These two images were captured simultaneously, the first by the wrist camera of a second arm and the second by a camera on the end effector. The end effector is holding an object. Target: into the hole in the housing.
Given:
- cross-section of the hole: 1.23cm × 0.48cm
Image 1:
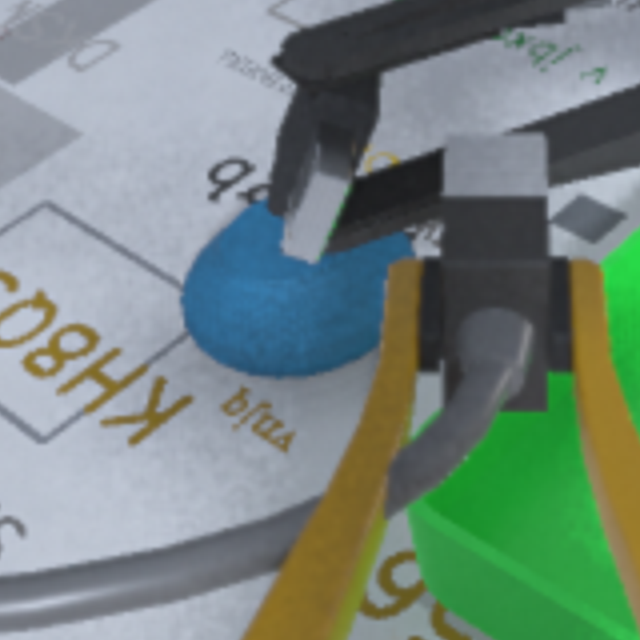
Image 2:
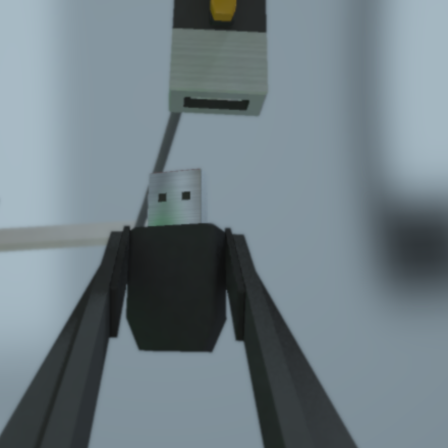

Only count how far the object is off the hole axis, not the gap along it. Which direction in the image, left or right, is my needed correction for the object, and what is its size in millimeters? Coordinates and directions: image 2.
Right, 7.1 mm
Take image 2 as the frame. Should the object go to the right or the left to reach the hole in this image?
The right
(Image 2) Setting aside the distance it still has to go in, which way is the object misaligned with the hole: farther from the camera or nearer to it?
Farther
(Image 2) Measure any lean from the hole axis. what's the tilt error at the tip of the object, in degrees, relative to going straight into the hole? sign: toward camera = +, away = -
+2°
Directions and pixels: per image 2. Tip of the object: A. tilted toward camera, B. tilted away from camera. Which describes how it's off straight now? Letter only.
A
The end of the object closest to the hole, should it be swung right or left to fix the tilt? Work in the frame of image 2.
It should be swung right.
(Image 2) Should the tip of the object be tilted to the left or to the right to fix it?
The tip should be tilted to the right.
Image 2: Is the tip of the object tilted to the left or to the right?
The tip is tilted to the left.
